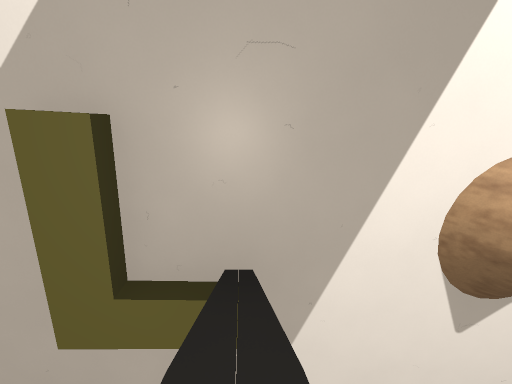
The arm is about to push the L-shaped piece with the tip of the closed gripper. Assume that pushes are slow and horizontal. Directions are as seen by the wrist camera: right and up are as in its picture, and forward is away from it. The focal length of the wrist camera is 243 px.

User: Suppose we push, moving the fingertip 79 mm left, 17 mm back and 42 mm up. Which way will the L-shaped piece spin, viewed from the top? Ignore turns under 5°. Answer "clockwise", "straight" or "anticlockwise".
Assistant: anticlockwise
